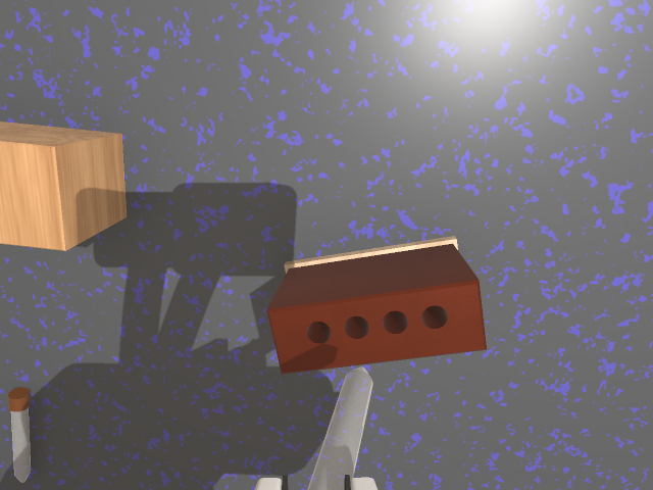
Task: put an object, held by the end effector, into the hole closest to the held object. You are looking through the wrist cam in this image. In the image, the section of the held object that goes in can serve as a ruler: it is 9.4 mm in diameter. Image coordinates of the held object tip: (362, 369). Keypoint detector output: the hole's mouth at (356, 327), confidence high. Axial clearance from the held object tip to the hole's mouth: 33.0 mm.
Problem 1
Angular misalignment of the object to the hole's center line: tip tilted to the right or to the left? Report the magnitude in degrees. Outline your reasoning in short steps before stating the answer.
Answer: Tip at (362, 369)
50 mm back along its center line: (333, 473)
If it were straight, that would be at (360, 479)
The difference has a component of 26.6 px to the left
At about 4.2 px/mm, that's 26.6 / 4.2 = 6.3 mm
Its tail end leans asin(6.3 / 50) = 7° that way, so its tip points to the right
Answer: right, 7 deg
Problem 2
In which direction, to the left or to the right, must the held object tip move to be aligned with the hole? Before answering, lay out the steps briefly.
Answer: Tip at (362, 369), hole at (356, 327)
Gap along the axis ≈ 33.0 mm
Pushed straight in, it lands at (362, 328)
Its miss has a component of 6.3 px to the right
Scale that way ≈ 2.42 px/mm
Offset = 6.3 / 2.42 = 2.6 mm
Answer: left
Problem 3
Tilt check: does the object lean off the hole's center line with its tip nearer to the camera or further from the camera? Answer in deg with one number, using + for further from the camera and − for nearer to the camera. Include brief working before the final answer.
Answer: If it were straight, the object would be seen about 30° from end-on
It's seen about 30° from end-on
Its tail end leans 30 - 30 = 0°
Answer: 0
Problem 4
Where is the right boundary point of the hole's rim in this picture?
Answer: (368, 328)
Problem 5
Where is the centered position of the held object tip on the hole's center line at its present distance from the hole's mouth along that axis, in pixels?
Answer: (354, 369)
